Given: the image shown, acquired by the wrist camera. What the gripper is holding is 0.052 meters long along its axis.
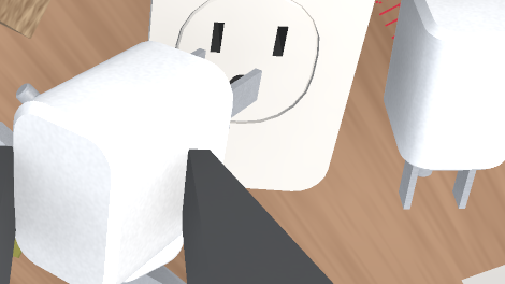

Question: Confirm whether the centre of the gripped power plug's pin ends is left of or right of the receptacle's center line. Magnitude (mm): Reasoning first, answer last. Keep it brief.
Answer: Tip at (225, 96), receptacle at (244, 61)
Gap along the axis ≈ 8.6 mm
Pushed straight in, it lands at (223, 72)
Its miss has a component of 22.1 px left
Scale that way ≈ 4.9 px/mm
Offset = 22.1 / 4.9 = 4.5 mm
Final answer: Left, 4.5 mm

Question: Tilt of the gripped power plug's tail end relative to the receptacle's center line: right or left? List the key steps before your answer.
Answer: Tip at (225, 96)
50 mm back along its center line: (65, 201)
If it were straight, that would be at (237, 277)
The difference has a component of 163.8 px left
At about 6.22 px/mm, that's 163.8 / 6.22 = 26.3 mm
Its tail end leans asin(26.3 / 50) = 32° that way, so its tip points right
Final answer: Left

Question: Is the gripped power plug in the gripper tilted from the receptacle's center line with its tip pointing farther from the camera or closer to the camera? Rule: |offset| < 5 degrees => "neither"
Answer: Farther

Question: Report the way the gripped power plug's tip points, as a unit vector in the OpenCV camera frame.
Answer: [0.62, -0.44, 0.65]

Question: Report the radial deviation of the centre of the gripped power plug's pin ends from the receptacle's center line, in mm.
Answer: 5.0 mm
